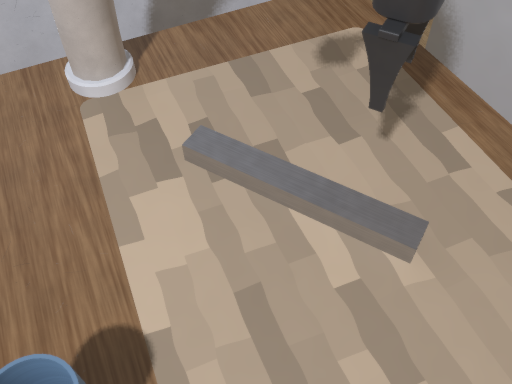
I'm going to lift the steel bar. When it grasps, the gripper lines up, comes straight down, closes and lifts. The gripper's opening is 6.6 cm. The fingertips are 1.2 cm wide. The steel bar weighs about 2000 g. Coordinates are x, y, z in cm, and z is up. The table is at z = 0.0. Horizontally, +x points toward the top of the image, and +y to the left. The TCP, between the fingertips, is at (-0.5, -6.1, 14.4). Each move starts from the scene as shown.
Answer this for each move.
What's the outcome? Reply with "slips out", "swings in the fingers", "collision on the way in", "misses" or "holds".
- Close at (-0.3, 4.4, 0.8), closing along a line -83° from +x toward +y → collision on the way in
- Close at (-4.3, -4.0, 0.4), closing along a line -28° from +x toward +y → swings in the fingers
